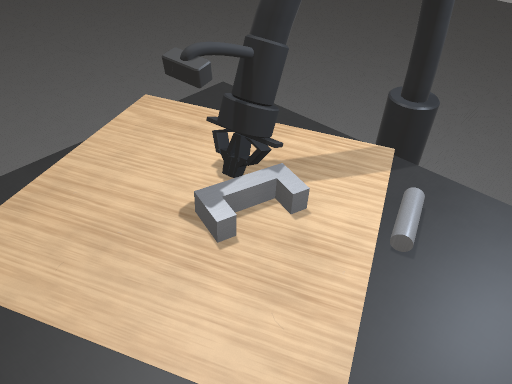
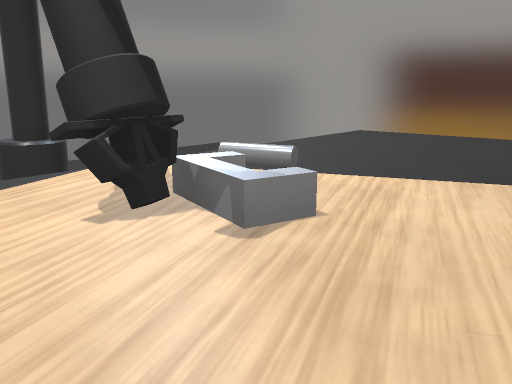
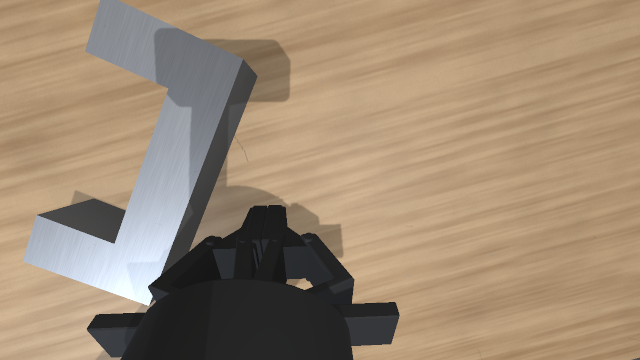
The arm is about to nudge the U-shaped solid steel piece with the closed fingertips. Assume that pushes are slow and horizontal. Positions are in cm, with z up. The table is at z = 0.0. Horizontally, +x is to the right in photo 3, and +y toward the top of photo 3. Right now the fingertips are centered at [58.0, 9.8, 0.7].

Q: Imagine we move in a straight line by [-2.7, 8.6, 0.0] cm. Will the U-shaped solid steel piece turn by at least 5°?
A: Yes

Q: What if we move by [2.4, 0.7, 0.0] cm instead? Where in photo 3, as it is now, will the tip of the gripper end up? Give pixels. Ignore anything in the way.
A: [311, 210]

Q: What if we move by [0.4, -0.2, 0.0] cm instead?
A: [277, 226]

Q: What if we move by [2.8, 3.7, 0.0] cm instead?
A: [317, 158]
